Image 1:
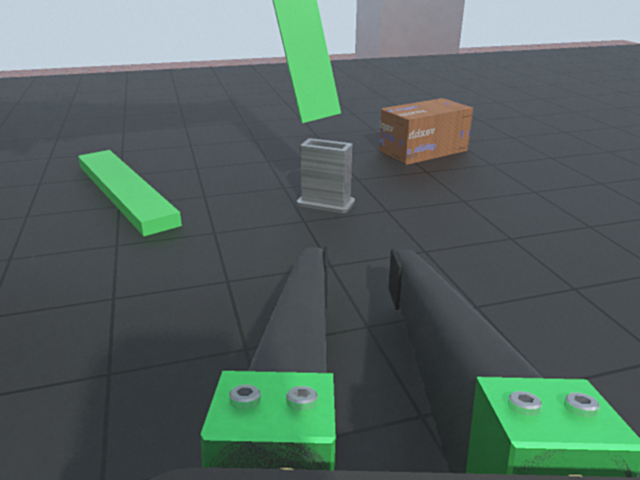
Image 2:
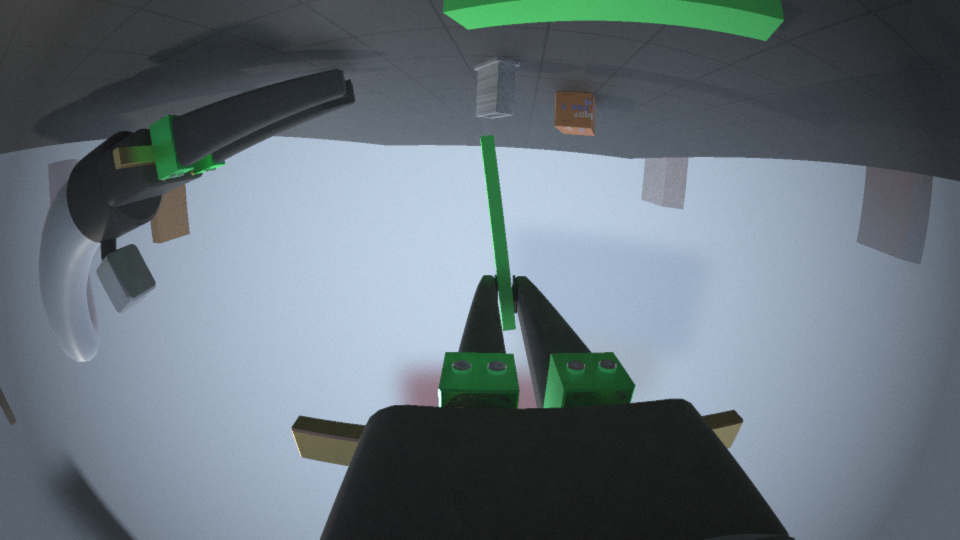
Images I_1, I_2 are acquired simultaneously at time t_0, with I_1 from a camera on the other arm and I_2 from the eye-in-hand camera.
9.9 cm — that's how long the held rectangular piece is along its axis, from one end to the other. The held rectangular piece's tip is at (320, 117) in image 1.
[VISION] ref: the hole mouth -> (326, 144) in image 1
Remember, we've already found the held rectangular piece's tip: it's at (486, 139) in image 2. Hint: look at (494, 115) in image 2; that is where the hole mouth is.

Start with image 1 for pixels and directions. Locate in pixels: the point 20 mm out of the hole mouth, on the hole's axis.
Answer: (326, 100)
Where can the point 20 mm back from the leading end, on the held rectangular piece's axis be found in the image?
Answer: (310, 70)
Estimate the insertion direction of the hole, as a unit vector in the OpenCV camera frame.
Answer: [0.00, 0.88, 0.48]
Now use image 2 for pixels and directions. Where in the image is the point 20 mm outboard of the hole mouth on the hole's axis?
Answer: (492, 152)
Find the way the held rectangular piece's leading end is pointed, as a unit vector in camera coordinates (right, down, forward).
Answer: [-0.12, -0.99, -0.10]
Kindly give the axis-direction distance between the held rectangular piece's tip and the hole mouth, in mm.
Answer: 13.7
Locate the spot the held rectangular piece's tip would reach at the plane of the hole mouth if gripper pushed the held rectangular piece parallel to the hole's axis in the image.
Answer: (488, 114)
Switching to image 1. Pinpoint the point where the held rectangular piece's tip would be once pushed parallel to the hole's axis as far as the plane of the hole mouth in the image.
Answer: (320, 147)
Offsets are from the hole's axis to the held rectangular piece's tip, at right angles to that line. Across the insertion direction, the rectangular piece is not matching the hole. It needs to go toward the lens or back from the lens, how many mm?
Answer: Back from the lens, 4.0 mm.
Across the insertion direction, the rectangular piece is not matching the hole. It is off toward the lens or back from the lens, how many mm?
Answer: Toward the lens, 4.0 mm.
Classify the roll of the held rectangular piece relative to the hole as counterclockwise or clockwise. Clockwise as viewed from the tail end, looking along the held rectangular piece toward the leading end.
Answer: Counterclockwise
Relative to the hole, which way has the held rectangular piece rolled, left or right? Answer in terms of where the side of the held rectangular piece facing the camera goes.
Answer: Right
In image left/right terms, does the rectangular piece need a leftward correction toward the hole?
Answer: No
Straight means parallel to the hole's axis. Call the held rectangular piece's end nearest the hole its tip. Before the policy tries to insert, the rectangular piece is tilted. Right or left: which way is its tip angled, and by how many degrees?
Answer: Right, 13.0 degrees
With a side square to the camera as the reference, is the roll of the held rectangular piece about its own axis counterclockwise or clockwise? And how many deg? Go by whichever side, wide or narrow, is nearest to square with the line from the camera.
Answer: 7.4° counterclockwise
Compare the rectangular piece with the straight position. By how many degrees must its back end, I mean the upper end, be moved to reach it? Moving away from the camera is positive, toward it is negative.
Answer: -7.0°
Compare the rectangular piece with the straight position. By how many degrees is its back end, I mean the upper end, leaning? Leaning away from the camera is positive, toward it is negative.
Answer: +7.0°
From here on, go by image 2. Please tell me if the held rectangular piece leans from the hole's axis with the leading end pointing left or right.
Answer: Left
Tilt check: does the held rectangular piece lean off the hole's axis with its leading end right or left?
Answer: Left
